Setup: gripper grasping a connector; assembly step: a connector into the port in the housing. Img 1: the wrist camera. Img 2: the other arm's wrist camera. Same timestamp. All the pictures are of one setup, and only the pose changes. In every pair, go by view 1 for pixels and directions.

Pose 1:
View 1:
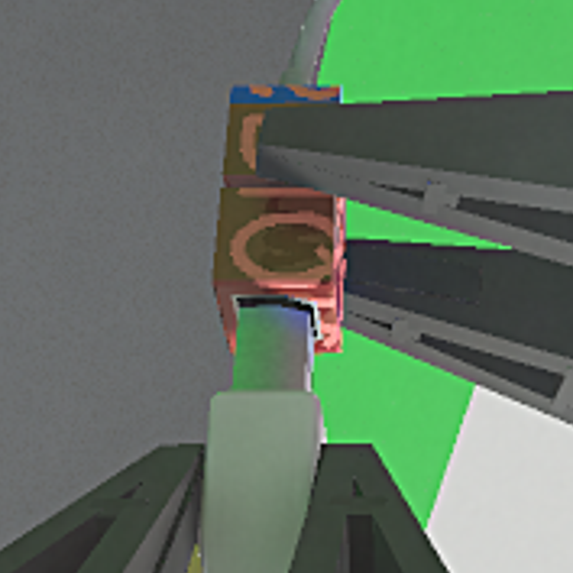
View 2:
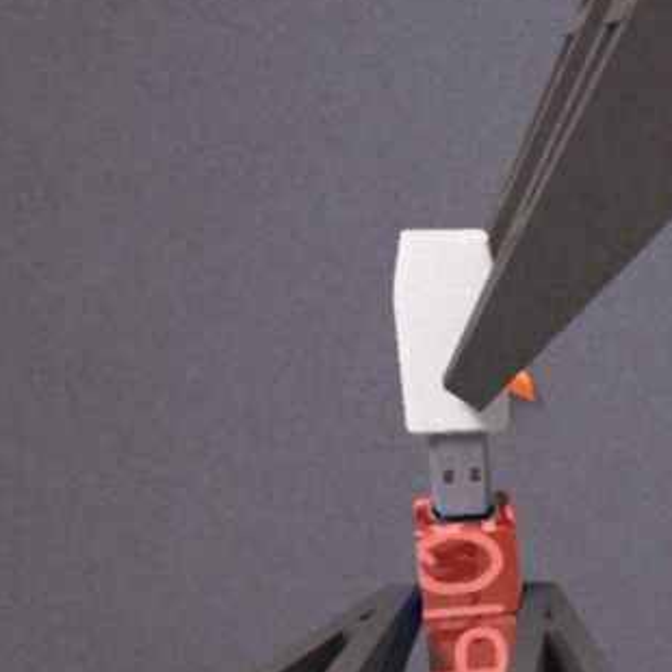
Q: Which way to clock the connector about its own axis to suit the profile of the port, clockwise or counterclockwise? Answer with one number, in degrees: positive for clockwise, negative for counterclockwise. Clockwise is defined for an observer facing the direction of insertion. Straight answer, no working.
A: 0
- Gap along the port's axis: 0.8 mm

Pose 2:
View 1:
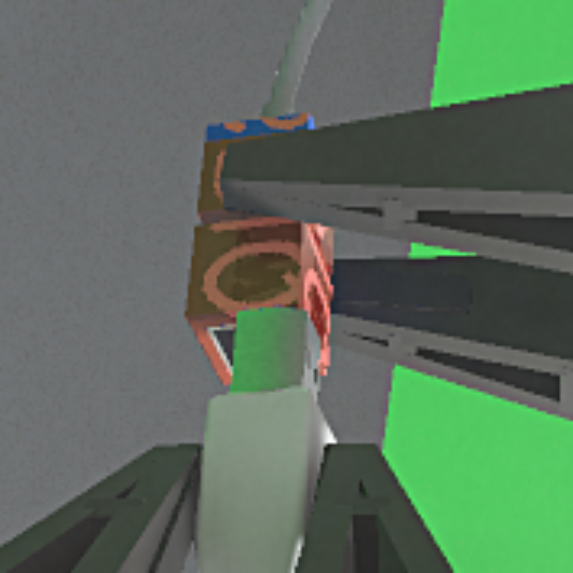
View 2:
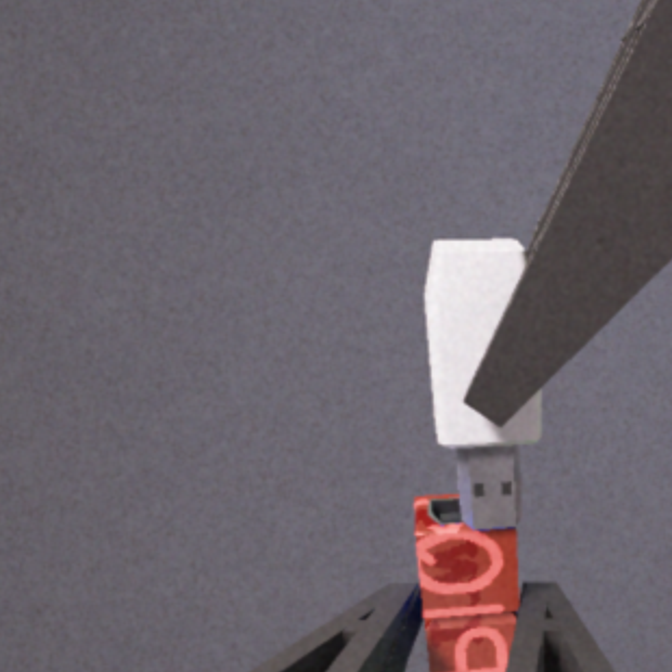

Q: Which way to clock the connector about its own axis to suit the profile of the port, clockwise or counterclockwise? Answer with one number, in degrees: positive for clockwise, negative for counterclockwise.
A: 1
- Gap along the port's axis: 0.1 mm

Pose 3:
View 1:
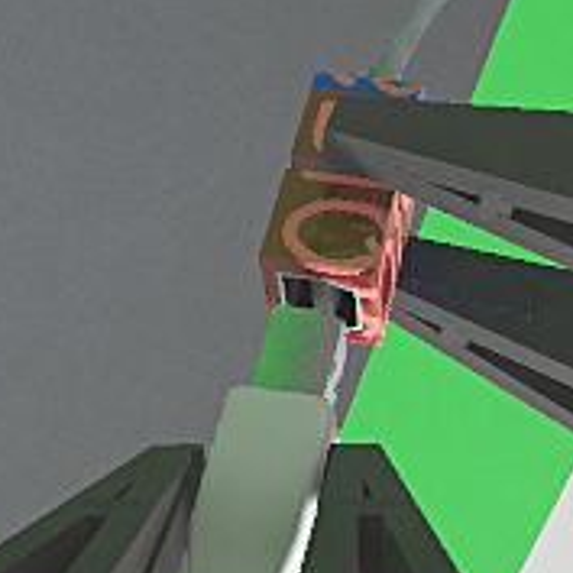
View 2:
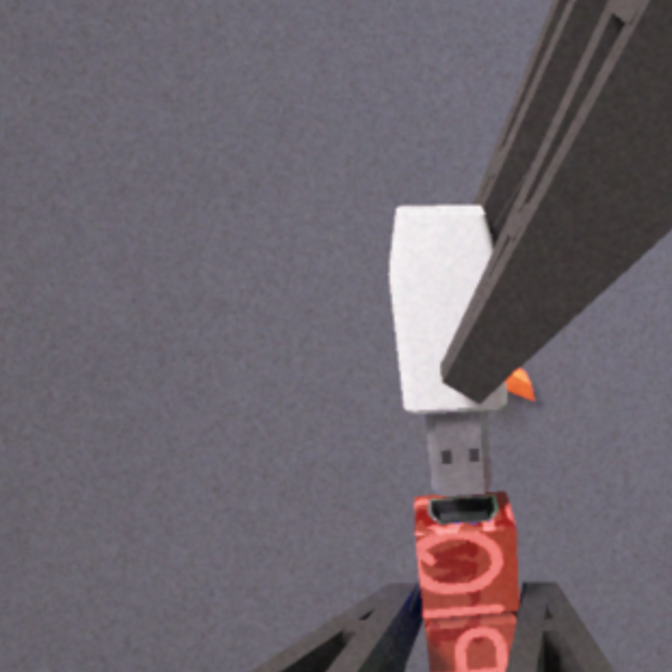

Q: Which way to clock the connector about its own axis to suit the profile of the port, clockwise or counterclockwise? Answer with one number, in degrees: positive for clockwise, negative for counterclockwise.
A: 0
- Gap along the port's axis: 3.4 mm

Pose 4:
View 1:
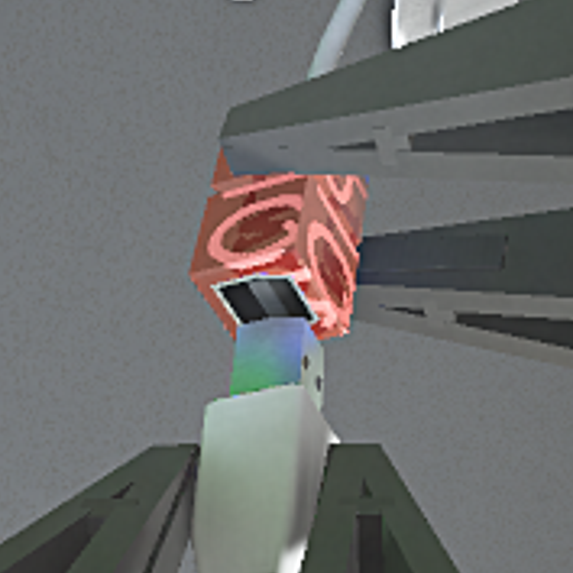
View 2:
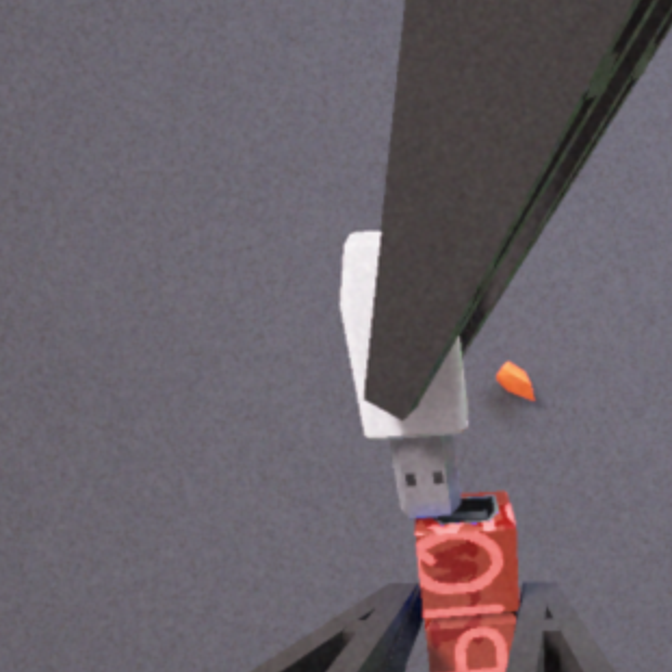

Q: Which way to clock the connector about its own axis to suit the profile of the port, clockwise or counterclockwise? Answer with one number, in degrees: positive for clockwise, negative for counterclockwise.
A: -3
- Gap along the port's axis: 0.9 mm

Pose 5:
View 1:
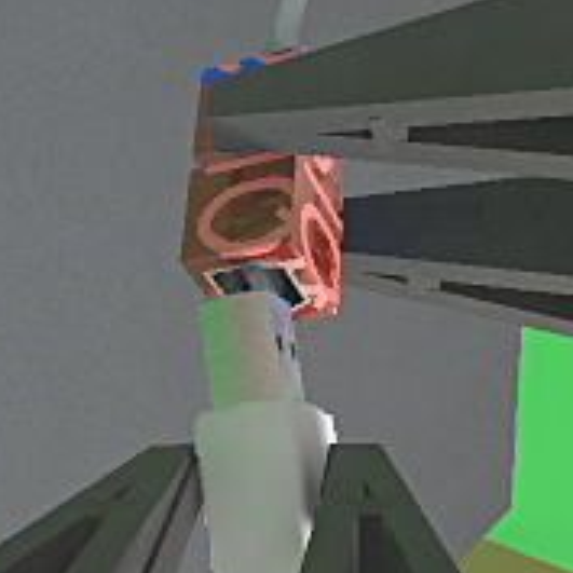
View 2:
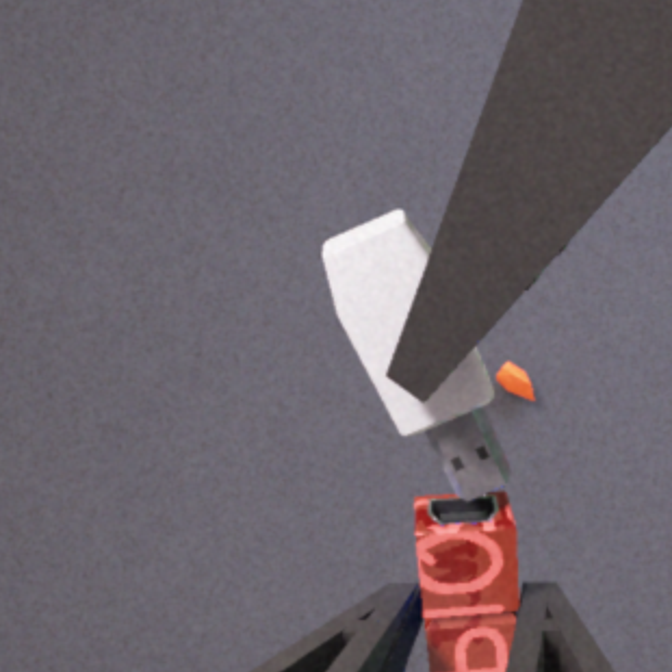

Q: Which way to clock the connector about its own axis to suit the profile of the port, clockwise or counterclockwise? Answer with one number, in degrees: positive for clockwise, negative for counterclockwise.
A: 1
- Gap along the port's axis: 3.8 mm

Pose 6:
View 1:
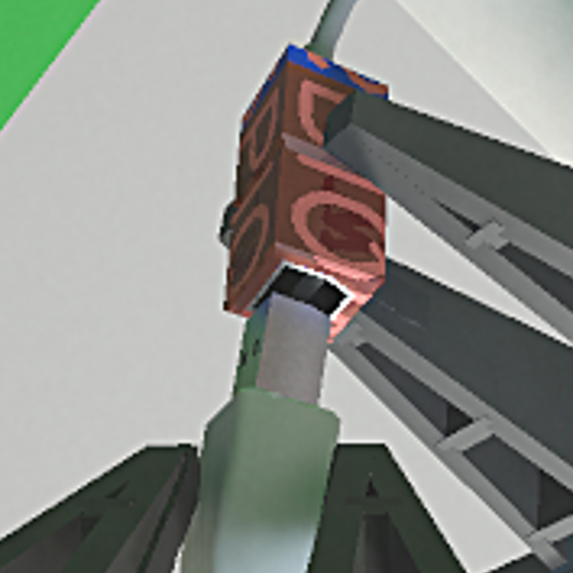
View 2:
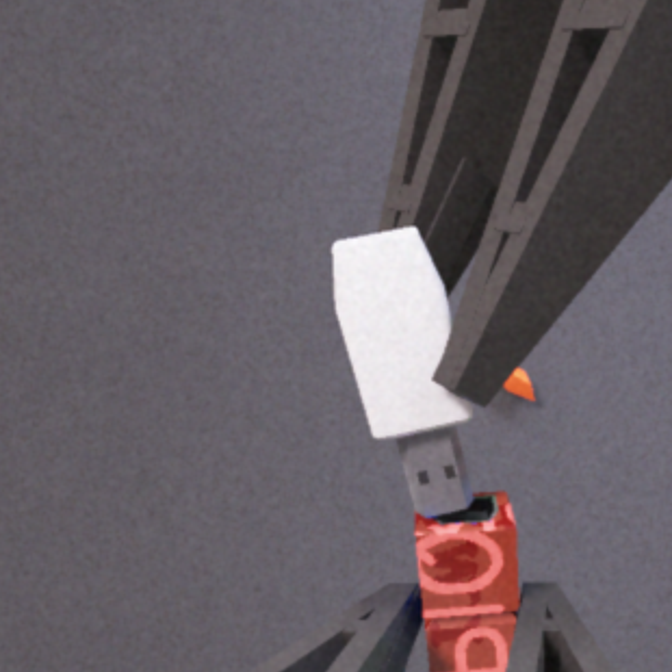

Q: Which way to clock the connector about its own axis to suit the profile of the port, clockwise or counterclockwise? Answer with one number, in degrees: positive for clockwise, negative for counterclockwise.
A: 2
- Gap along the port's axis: 0.9 mm
